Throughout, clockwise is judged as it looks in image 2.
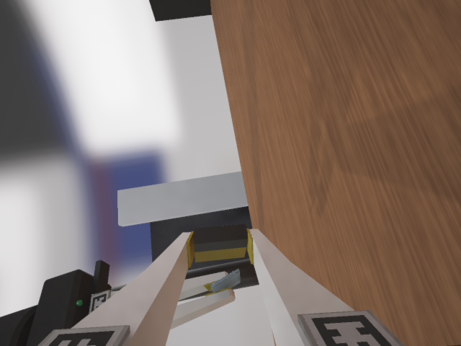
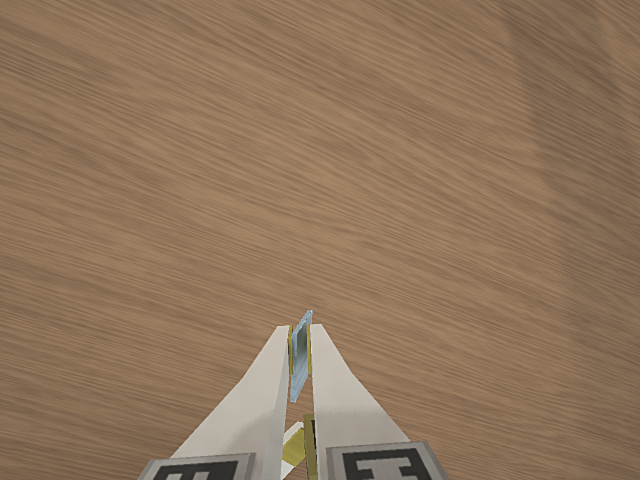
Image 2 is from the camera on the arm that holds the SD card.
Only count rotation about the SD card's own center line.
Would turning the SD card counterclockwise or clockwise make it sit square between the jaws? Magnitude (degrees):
counterclockwise, 17 degrees
